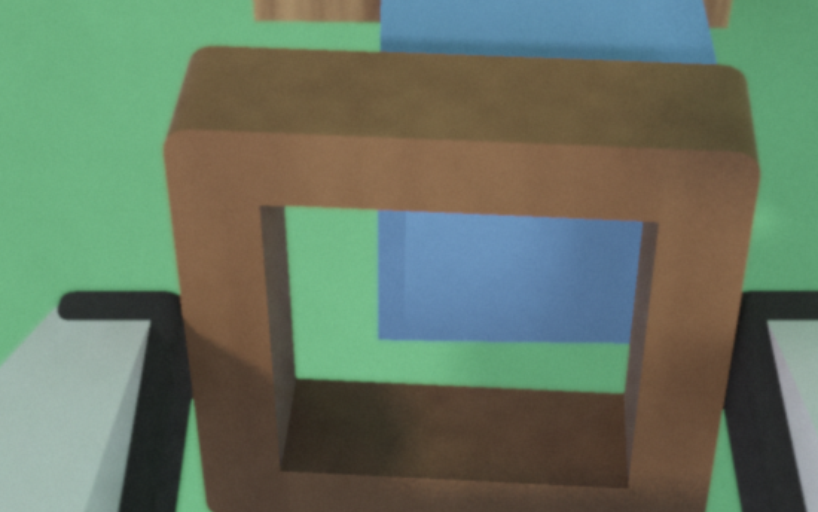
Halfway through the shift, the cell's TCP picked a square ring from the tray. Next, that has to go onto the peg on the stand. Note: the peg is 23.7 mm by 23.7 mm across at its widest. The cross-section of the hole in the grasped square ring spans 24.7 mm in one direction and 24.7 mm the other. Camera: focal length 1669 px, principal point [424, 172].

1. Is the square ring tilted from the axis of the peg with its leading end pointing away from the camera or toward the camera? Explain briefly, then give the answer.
If it were straight, the square ring would be seen about 43° from end-on
It's seen about 42° from end-on
Its tail end leans 43 - 42 = 1° toward the camera, so its leading end points away from the camera
Final answer: Away
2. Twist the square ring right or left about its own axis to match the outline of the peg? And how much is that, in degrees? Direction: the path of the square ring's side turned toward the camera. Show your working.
Across its leading end, its midline runs from [208, 251] to [719, 274]
Matched to the peg, that would run from [208, 248] to [718, 277]
So it's rolled about 1° left
Final answer: Right, 1°
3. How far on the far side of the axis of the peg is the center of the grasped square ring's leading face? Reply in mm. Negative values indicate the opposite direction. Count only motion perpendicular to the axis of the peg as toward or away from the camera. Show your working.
Leading end at [462, 262], peg at [542, 246]
Gap along the axis ≈ 1.8 mm
Pushed straight on, it lands at [461, 245]
Its miss has a component of 5.9 px toward the camera
Scale that way ≈ 10.24 px/mm
Offset = 5.9 / 10.24 = 0.6 mm
Final answer: -0.6
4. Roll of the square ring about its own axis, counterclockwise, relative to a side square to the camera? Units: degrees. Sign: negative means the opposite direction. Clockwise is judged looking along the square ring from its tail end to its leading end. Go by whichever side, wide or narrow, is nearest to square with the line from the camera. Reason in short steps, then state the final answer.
Across its leading end, its midline runs from [208, 251] to [719, 274]
Square to the camera, that would run from [208, 244] to [717, 281]
So it's rolled about 2° counterclockwise
Final answer: 2
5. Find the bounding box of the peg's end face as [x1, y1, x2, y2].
[403, 138, 696, 344]
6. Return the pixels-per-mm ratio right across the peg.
14.0
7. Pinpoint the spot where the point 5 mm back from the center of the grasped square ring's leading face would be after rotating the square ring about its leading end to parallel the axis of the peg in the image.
[463, 313]
